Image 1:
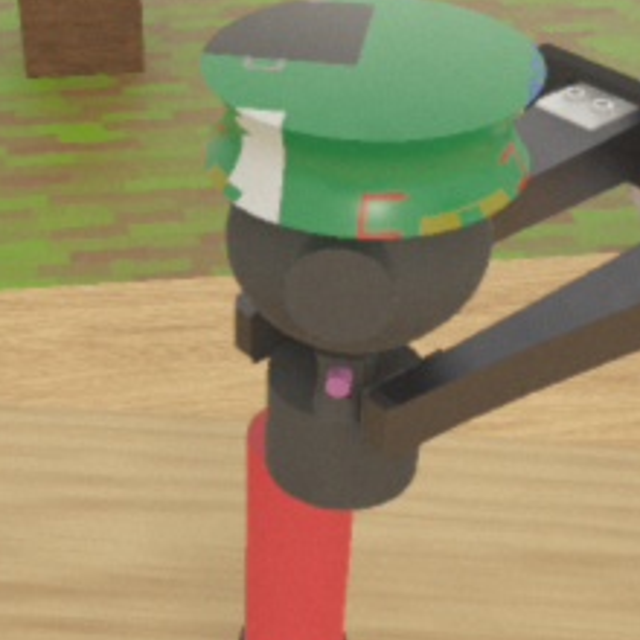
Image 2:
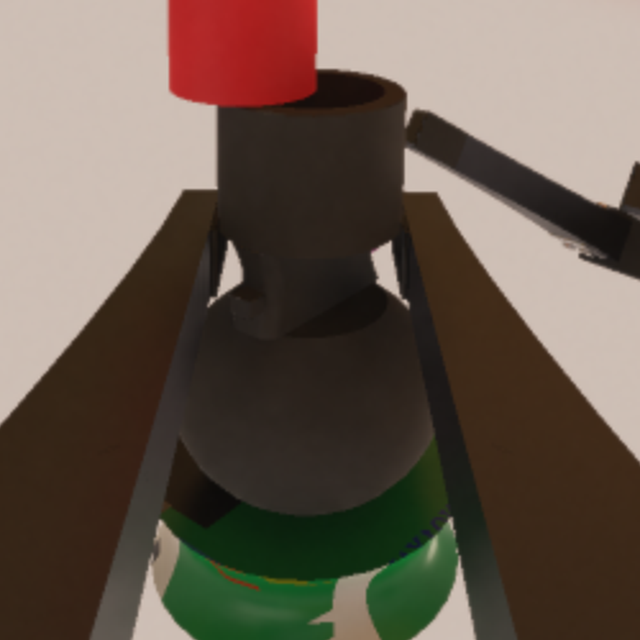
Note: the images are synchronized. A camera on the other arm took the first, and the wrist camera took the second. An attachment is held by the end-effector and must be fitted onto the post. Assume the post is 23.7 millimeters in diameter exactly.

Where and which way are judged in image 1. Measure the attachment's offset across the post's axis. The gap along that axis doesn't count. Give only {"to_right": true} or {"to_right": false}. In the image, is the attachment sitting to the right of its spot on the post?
{"to_right": true}
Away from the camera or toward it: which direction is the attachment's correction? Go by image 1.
Away from the camera.
